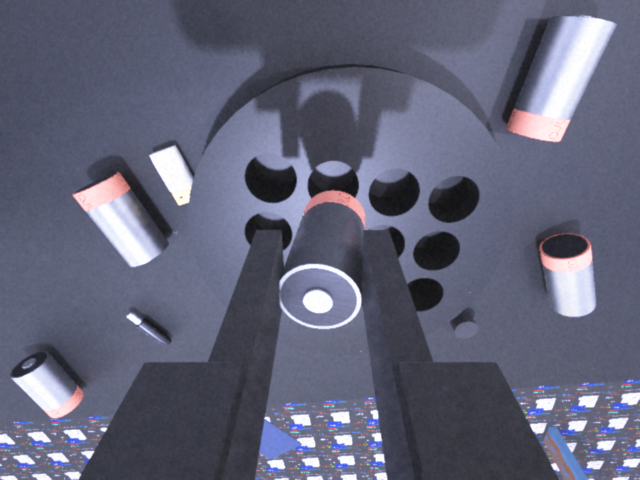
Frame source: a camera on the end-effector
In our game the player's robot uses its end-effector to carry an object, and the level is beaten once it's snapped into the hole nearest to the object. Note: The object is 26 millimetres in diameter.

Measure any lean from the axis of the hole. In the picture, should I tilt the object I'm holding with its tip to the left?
Yes
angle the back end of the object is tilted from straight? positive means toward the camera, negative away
-3°
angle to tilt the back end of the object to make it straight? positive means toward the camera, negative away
+3°
